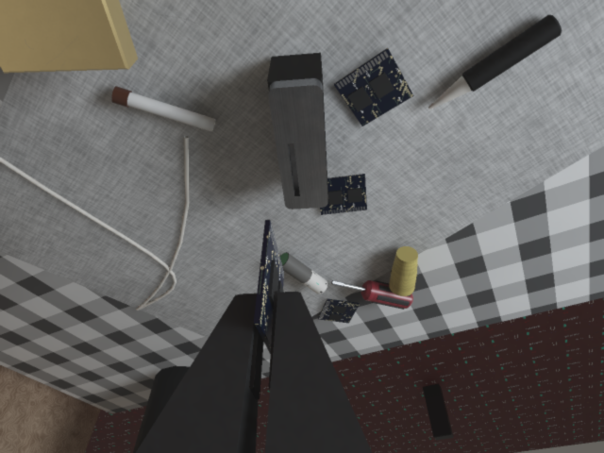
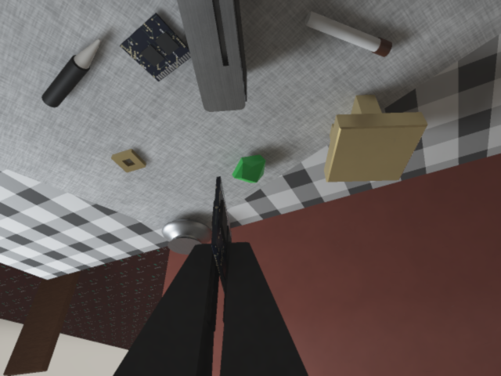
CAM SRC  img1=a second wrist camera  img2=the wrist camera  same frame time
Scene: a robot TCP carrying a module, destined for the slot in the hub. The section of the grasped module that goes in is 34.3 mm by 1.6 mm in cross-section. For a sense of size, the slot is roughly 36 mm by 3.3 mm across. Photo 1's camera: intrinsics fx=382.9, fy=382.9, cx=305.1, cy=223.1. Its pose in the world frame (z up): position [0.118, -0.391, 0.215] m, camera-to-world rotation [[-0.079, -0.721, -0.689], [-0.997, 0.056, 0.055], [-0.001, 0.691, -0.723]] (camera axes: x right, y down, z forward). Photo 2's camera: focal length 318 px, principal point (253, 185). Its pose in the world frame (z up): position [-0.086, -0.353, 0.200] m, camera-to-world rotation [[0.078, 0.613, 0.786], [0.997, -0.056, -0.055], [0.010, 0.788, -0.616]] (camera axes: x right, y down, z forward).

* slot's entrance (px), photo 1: (294, 171)
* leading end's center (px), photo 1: (275, 248)
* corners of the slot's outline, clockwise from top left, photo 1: (287, 143), (294, 143), (300, 196), (294, 196)
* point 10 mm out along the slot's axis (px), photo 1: (293, 182)
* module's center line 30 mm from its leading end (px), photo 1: (268, 335)
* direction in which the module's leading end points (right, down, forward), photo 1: [0.03, -0.82, 0.57]
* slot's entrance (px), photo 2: (220, 33)
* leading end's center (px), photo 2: (224, 208)
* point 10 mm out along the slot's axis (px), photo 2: (219, 43)
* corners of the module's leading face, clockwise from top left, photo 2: (216, 176), (220, 175), (231, 235), (228, 235)
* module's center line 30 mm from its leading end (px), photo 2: (222, 270)
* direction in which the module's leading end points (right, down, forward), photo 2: [-0.04, -0.65, 0.76]
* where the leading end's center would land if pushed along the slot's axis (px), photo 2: (231, 85)
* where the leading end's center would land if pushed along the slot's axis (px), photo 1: (285, 122)
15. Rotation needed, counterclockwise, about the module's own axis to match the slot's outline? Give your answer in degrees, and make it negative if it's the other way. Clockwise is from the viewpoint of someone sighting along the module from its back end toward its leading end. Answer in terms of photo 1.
0.1
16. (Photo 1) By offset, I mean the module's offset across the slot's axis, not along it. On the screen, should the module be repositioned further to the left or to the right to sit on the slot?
It should be repositioned further to the right.
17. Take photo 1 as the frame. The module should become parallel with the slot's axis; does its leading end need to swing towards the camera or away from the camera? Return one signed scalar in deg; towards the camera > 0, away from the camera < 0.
-11.3
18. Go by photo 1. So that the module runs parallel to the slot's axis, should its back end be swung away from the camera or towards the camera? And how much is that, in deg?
towards, 11.3°
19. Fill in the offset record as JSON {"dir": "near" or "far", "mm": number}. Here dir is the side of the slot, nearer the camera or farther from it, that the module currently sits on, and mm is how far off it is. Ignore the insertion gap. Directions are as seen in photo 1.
{"dir": "near", "mm": 29.7}
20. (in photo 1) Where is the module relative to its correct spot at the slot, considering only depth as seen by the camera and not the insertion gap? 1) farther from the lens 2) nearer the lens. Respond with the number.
2
